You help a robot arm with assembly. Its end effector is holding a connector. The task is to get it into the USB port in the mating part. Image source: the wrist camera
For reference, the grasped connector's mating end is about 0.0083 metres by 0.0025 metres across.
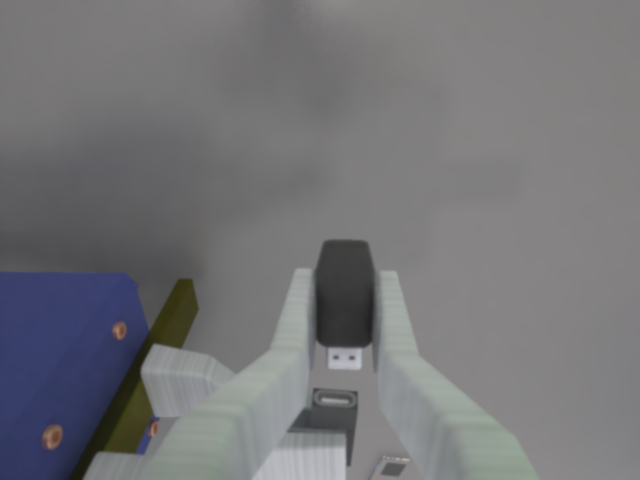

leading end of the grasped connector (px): (343, 366)
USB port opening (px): (335, 398)
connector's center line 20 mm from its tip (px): (344, 289)
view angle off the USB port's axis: 40°
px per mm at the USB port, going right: 4.0
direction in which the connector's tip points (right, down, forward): [0.01, 0.94, 0.35]
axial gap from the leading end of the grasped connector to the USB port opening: 12.3 mm
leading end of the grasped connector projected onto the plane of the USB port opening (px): (340, 401)
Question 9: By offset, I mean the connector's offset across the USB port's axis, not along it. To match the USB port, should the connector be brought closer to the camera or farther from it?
Farther
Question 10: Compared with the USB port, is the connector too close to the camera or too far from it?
Too close
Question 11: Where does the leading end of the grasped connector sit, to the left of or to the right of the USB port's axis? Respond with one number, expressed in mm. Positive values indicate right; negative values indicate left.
1.3
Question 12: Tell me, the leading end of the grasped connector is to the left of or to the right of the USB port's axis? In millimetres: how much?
1.3 mm right
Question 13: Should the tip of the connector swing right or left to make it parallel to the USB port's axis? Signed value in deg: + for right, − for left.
-4
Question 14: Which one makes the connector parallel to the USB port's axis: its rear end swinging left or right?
right
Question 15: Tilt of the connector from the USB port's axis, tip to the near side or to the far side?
near side
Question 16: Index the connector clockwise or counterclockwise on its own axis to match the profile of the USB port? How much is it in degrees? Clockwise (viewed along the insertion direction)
0°
